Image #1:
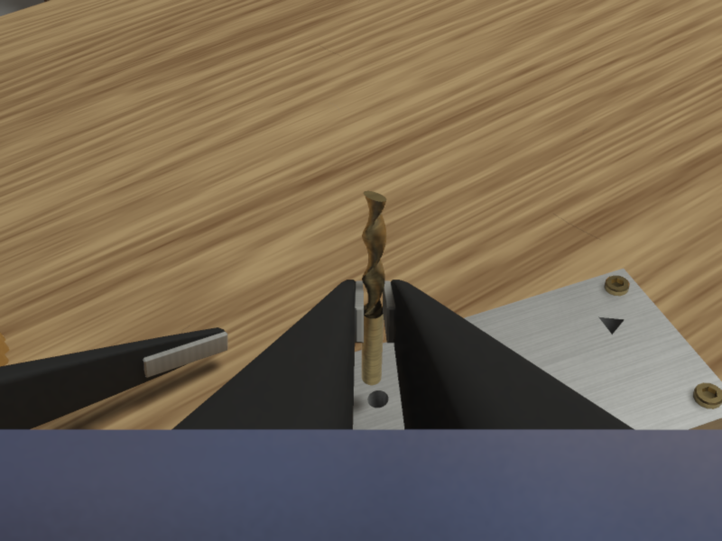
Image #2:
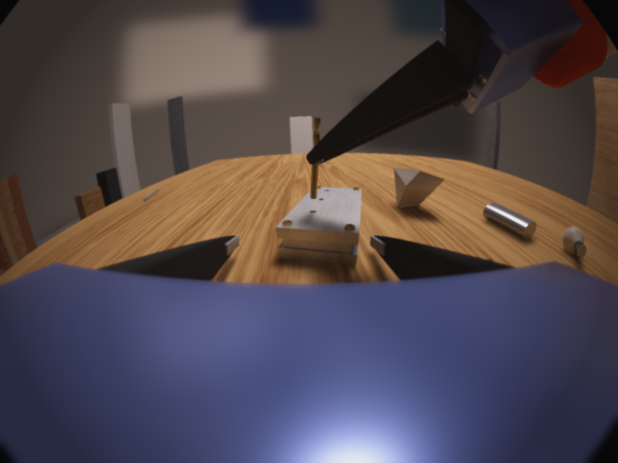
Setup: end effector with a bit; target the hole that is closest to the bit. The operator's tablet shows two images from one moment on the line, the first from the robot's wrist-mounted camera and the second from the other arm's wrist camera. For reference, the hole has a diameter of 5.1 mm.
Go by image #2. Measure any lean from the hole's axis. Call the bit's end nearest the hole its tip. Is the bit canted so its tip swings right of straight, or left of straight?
Left

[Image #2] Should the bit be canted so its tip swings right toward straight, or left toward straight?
Right

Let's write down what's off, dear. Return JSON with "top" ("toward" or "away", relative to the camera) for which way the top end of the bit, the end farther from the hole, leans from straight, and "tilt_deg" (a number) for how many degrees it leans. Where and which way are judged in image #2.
{"top": "away", "tilt_deg": 4.9}

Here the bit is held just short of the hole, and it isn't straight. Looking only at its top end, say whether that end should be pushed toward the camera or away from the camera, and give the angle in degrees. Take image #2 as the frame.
Toward the camera, 4.9°

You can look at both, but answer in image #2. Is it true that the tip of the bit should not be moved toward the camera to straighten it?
Yes

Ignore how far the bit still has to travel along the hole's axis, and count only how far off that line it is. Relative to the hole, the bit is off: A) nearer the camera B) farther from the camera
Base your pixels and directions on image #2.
A

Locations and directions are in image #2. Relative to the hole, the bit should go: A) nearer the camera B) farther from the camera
B
